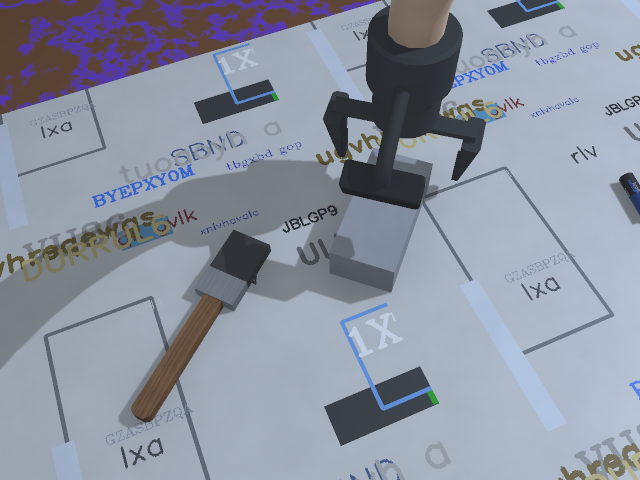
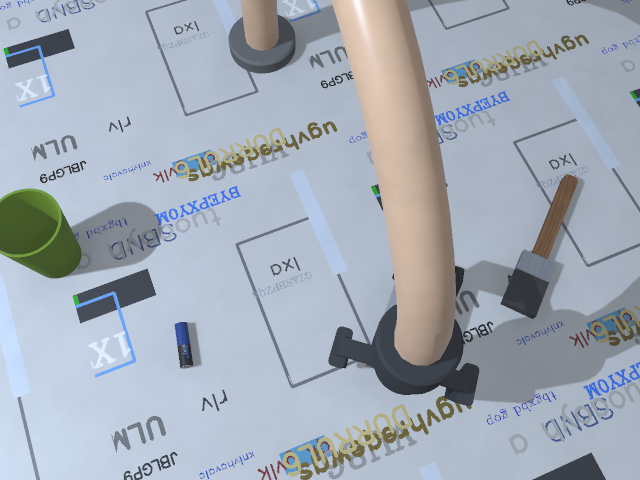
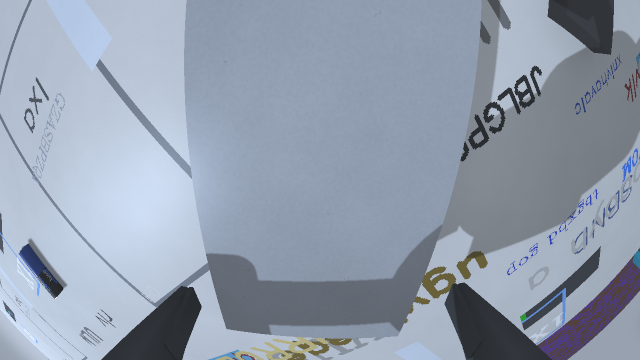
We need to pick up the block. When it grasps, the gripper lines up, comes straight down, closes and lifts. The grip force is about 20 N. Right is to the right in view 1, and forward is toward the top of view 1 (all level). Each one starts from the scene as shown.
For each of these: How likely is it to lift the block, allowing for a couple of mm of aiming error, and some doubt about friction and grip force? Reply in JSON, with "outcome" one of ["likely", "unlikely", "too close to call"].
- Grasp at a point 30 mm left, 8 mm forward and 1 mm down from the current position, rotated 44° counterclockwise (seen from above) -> {"outcome": "unlikely"}
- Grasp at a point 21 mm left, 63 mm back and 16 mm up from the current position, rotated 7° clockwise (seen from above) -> {"outcome": "likely"}
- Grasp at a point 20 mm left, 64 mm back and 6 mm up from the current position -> {"outcome": "likely"}
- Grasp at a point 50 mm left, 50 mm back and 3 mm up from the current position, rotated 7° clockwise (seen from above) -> {"outcome": "unlikely"}
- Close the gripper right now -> {"outcome": "too close to call"}
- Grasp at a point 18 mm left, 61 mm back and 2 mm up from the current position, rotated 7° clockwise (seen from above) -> {"outcome": "likely"}
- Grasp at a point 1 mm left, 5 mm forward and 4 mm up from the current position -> {"outcome": "unlikely"}
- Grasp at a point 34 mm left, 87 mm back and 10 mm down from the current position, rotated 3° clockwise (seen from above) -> {"outcome": "likely"}
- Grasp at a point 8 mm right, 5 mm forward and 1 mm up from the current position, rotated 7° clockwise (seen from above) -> {"outcome": "unlikely"}
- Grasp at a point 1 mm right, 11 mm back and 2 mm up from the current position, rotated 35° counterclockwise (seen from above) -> {"outcome": "unlikely"}
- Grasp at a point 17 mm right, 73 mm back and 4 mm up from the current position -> {"outcome": "unlikely"}
